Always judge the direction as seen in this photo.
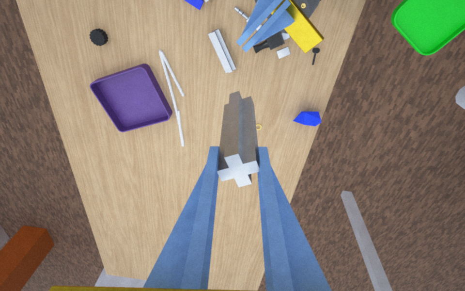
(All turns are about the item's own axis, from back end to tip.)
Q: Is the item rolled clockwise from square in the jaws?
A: no
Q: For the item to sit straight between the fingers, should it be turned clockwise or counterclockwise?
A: clockwise
